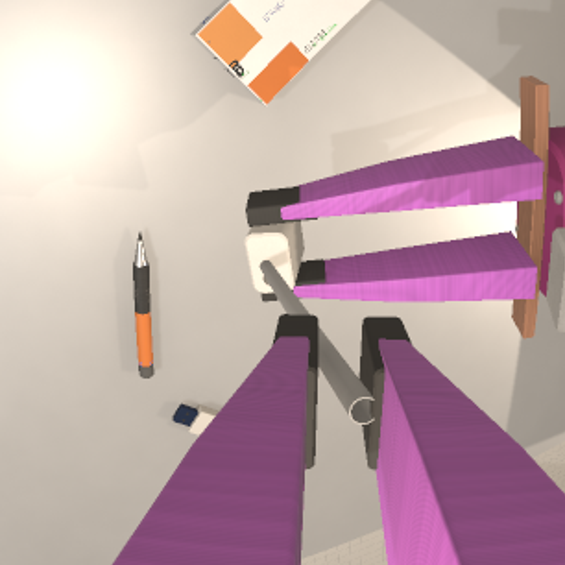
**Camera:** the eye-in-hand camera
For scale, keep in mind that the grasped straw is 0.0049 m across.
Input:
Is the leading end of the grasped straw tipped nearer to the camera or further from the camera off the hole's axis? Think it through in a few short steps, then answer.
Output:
Leading end at (266, 266)
50 mm back along its center line: (284, 294)
If it were straight, that would be at (235, 346)
The difference has a component of 54.8 px nearer to the camera
At about 2.6 px/mm, that's 54.8 / 2.6 = 21.1 mm
Its back end leans asin(21.1 / 50) = 25° that way, so its leading end points further from the camera
=> Further
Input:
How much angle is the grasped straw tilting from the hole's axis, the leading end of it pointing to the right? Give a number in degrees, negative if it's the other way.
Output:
-10
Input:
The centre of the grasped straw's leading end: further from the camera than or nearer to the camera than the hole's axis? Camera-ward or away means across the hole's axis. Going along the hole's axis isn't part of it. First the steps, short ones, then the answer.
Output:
Leading end at (266, 266), hole at (270, 279)
Gap along the axis ≈ 1.2 mm
Pushed straight in, it lands at (266, 264)
Its miss has a component of 12.1 px nearer to the camera
Scale that way ≈ 2.17 px/mm
Offset = 12.1 / 2.17 = 5.6 mm
=> Nearer
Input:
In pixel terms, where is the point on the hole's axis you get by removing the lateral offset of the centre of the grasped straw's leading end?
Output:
(270, 280)
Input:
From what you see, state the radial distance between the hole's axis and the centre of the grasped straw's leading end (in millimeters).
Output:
6.6 mm
